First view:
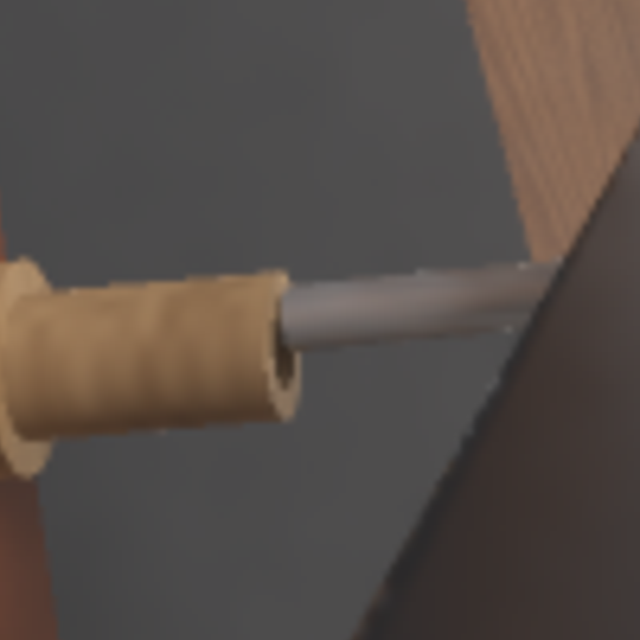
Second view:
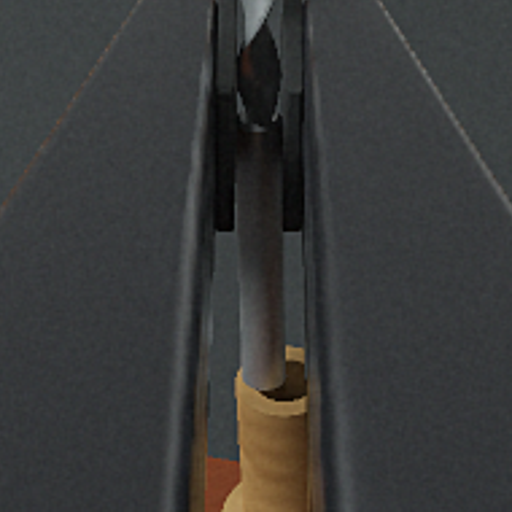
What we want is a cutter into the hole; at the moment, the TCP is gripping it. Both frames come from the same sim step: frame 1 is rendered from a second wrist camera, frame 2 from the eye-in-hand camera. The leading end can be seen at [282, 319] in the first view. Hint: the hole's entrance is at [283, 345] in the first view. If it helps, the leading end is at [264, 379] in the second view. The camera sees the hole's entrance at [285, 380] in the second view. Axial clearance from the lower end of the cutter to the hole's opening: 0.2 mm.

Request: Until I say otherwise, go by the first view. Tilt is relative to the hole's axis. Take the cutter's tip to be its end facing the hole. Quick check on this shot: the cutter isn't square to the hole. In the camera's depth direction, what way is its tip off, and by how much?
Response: Toward the camera, 3°
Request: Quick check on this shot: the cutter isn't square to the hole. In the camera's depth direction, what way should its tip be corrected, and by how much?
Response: Away from the camera, 3°
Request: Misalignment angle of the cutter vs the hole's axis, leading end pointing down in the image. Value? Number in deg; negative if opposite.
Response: 1
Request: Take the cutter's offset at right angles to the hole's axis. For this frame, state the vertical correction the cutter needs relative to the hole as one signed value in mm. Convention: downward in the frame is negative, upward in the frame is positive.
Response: -2 mm
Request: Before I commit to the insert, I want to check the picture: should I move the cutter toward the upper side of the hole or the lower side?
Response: Move it toward the lower side in the picture.
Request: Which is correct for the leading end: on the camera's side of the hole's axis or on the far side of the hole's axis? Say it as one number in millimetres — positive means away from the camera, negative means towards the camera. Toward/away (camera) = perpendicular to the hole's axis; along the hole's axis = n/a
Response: -1
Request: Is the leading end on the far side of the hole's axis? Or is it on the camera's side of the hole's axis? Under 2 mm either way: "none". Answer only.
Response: none
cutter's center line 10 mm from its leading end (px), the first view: [449, 303]
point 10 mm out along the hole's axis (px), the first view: [449, 331]
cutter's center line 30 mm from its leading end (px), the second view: [257, 77]
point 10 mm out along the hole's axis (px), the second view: [281, 287]
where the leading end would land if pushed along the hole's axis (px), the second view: [264, 381]
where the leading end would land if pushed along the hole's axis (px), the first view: [278, 319]
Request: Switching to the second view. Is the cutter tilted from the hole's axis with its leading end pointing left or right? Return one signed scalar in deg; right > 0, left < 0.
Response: -1
